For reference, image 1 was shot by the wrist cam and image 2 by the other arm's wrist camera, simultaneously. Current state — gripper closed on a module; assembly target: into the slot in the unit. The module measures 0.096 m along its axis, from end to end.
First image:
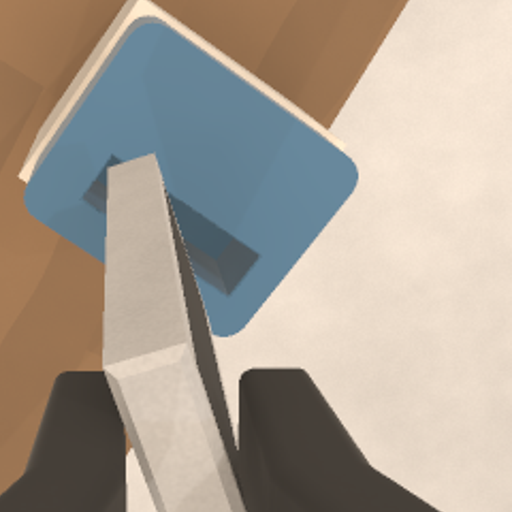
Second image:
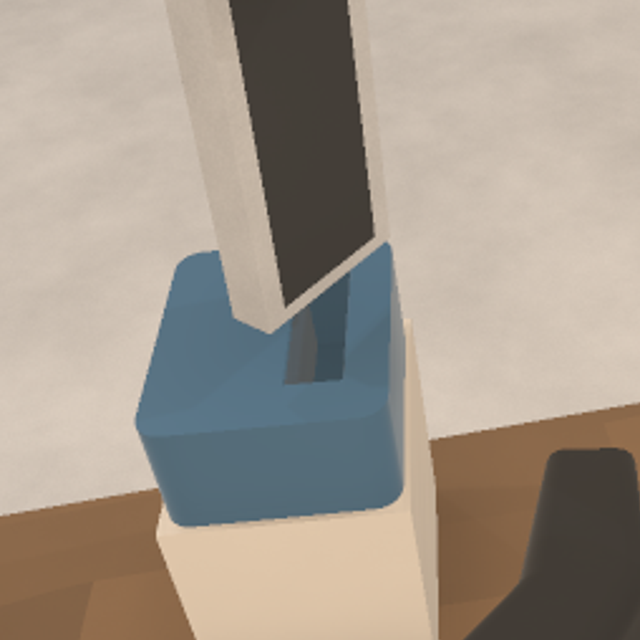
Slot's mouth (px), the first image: [171, 227]
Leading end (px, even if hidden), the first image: [159, 242]
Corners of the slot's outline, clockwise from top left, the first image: [112, 155], [260, 256], [228, 296], [82, 198]
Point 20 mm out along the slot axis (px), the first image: [177, 253]
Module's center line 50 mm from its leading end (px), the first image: [172, 339]
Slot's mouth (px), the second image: [319, 317]
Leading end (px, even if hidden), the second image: [316, 280]
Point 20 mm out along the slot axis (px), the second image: [305, 251]
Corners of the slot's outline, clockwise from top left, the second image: [299, 262], [350, 258], [341, 378], [284, 383]
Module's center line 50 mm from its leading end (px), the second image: [286, 88]
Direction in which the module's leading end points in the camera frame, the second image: [0.00, 0.80, 0.59]
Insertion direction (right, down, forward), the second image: [0.03, 0.79, 0.62]
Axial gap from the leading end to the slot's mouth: 14 mm
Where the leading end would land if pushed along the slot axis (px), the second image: [325, 325]
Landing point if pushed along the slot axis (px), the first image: [156, 225]

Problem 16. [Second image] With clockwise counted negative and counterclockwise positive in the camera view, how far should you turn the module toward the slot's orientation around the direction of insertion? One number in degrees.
+37°

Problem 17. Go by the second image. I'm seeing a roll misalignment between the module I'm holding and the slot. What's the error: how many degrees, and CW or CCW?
37° CW

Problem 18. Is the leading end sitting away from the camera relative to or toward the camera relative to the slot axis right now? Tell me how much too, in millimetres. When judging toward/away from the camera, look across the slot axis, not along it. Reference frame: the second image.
Toward, 4 mm

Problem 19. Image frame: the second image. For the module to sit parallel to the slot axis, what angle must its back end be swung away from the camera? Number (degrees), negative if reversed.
-1

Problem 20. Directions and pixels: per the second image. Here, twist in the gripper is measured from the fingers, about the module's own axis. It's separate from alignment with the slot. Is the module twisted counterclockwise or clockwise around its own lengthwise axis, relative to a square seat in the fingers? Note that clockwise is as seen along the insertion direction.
Counterclockwise

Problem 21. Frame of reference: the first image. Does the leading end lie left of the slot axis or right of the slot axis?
Left

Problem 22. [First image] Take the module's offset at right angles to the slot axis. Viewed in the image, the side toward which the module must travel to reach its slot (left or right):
Right
